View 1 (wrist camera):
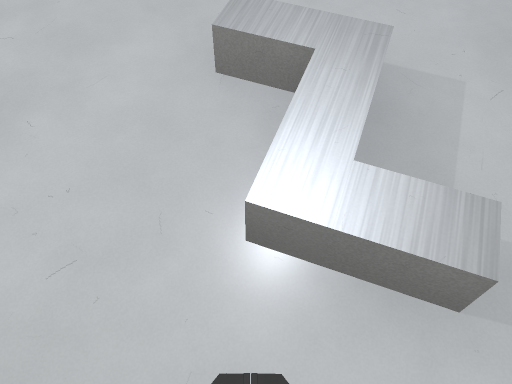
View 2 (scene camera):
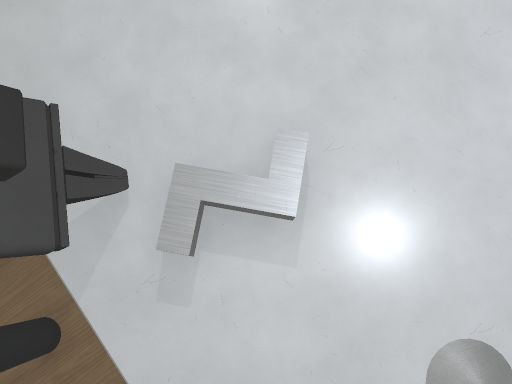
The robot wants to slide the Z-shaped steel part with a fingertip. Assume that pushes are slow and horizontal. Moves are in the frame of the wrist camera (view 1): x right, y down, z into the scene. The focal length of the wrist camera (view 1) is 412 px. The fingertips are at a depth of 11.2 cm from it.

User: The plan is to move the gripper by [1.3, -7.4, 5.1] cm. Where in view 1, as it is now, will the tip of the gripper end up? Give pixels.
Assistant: [284, 133]

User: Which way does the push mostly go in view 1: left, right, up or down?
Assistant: up

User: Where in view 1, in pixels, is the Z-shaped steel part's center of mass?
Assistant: [327, 122]

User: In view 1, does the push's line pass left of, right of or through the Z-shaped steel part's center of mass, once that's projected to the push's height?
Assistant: Left of it

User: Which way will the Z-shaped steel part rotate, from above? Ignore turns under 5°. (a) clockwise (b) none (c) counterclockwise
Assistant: a

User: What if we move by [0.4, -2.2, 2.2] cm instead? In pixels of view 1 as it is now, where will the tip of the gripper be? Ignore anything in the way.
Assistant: [262, 280]

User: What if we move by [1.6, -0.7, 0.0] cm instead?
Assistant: [309, 353]

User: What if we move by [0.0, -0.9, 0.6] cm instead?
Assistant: [250, 337]
